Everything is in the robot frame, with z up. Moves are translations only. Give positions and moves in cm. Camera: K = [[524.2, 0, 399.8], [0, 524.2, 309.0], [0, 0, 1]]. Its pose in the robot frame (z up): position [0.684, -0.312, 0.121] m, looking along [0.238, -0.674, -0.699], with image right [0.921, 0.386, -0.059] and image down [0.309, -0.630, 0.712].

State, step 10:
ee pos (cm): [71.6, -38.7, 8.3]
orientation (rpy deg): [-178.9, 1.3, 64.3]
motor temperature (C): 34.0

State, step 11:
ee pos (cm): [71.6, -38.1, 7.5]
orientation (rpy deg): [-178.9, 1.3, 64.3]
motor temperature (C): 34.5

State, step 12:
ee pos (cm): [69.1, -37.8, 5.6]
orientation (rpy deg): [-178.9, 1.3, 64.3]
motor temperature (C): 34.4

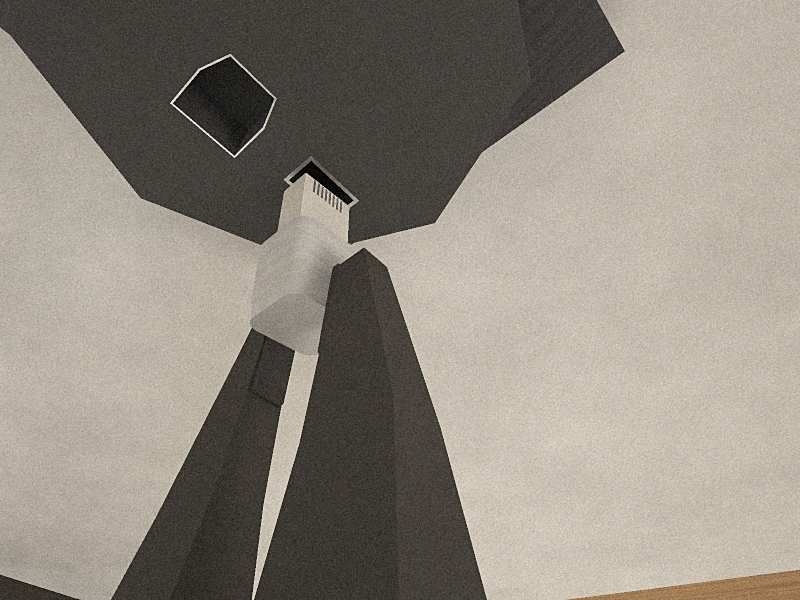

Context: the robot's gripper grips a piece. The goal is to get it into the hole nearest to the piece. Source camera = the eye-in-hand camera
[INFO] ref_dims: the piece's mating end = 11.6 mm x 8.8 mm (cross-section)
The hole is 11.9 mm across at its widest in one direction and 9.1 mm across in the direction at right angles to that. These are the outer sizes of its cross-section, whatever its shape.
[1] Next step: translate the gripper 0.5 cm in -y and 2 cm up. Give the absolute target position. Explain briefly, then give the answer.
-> Now at [69.1, -37.8, 5.6]
Move by [0.0, -0.5, 2.0]
x: 69.1 + 0.0 = 69.1
y: -37.8 - 0.5 = -38.3
z: 5.6 + 2.0 = 7.6
=> [69.1, -38.3, 7.6]

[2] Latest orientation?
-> [-178.9, 1.3, 64.3]

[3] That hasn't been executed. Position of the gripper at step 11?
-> [71.6, -38.1, 7.5]
